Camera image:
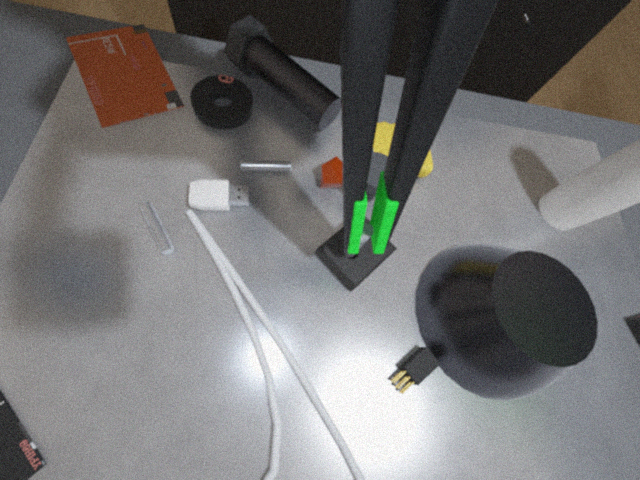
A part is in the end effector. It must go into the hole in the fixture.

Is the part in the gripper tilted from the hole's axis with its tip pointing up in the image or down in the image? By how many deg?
0°
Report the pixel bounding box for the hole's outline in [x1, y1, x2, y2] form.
[344, 245, 358, 259]
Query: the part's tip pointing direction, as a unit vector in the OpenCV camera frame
[-0.15, 0.35, 0.93]
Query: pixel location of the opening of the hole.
[351, 252]
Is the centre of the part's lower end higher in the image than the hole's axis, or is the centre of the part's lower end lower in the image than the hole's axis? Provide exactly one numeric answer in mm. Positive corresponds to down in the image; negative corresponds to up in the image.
0.6
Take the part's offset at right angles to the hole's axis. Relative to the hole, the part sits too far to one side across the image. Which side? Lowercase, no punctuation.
left
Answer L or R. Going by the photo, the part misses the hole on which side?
L
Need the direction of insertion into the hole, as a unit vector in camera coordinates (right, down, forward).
[-0.15, 0.35, 0.93]
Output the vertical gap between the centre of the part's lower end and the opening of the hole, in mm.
2.7
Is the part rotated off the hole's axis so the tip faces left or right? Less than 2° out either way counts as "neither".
neither
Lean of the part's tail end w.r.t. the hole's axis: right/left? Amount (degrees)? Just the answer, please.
0°
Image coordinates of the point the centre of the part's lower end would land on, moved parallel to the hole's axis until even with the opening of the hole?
[348, 253]
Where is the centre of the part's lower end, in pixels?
[349, 251]
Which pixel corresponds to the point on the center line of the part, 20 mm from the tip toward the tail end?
[359, 239]
